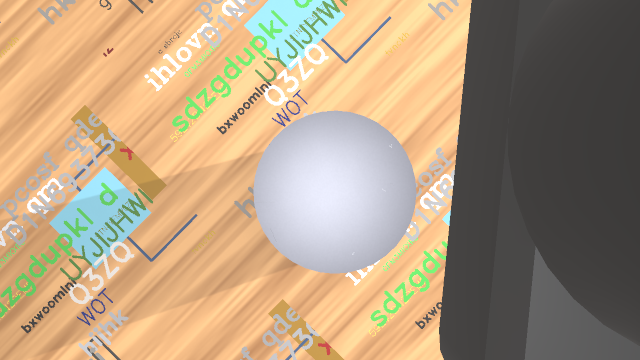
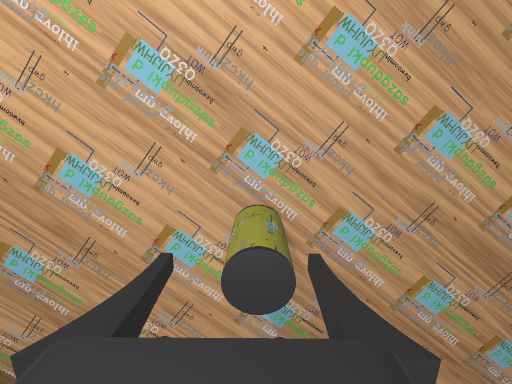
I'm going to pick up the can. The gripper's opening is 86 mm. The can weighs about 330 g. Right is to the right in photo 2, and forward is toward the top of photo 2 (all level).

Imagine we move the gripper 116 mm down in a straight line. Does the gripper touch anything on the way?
No.
